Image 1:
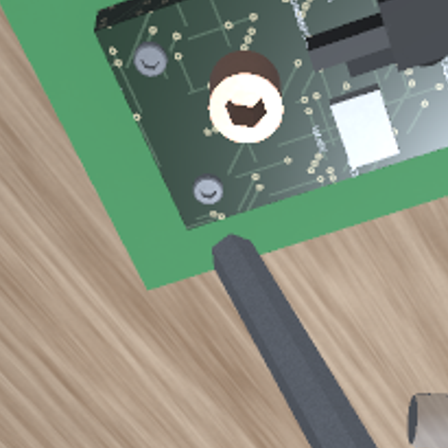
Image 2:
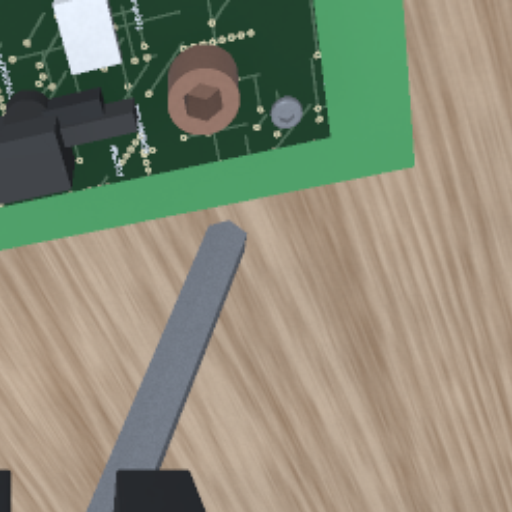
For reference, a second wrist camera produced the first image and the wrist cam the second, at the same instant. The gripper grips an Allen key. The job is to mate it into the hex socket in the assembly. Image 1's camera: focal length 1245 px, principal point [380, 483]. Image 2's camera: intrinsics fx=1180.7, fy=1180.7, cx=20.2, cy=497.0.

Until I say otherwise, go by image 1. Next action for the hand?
Tilt the Allen key's back end 14° left and 5° to the far side, pivoting on its tip. Twist it 17° counterclockwise, as seen from its back end. Shift the Allen key 2 mm right and 1 mm to the near side. Then push it straight in.
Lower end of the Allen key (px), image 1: [231, 253]
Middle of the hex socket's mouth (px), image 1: [246, 108]
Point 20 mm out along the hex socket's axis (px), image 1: [248, 185]
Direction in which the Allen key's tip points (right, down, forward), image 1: [-0.34, -0.58, 0.74]
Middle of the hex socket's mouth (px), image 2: [203, 102]
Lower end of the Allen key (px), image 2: [227, 237]
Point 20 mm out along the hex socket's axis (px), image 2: [205, 180]
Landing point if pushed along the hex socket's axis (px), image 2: [220, 97]
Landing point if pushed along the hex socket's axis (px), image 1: [229, 115]
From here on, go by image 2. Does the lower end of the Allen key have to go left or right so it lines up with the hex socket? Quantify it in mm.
2 mm left
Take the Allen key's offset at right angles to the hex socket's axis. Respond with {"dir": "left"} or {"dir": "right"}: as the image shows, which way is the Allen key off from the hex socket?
{"dir": "right"}
